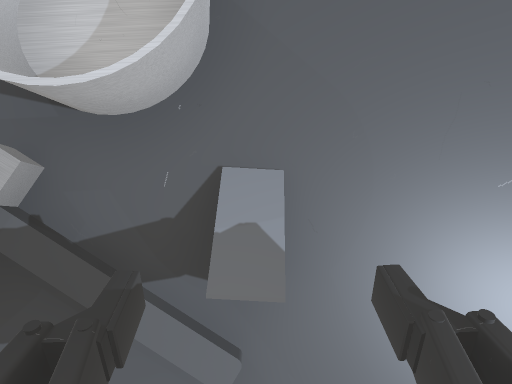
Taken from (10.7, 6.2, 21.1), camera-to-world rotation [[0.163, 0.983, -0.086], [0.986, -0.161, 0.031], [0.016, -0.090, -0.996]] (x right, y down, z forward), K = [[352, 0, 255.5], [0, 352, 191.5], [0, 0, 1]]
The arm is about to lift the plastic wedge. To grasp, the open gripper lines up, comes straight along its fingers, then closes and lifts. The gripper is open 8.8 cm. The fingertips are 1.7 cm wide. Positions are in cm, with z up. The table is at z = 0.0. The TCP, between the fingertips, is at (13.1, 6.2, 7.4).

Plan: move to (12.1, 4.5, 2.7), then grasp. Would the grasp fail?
No.

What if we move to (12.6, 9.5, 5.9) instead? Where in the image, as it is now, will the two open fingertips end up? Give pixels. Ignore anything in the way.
(229, 257) and (434, 253)
